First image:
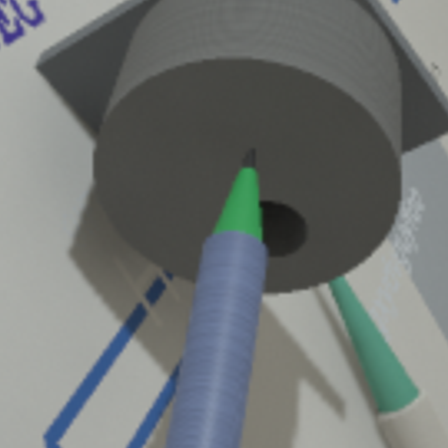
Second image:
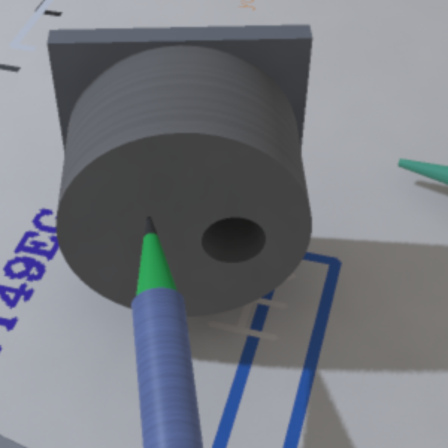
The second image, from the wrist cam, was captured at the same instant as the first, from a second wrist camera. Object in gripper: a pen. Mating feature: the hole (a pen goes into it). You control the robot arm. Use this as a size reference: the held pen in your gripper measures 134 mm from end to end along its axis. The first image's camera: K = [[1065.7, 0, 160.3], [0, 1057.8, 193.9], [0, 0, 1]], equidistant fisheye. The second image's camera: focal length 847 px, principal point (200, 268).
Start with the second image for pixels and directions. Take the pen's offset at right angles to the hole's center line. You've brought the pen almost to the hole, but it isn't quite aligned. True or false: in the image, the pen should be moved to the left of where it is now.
False
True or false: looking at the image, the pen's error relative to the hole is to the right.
False
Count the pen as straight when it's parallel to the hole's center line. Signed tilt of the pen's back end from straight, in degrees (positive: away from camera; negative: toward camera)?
+4°
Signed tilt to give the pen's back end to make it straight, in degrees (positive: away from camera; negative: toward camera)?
-4°
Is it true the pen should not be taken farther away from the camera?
No
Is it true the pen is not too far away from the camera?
Yes
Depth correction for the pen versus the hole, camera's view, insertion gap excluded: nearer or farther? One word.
farther
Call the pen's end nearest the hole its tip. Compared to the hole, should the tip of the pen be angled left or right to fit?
Right.
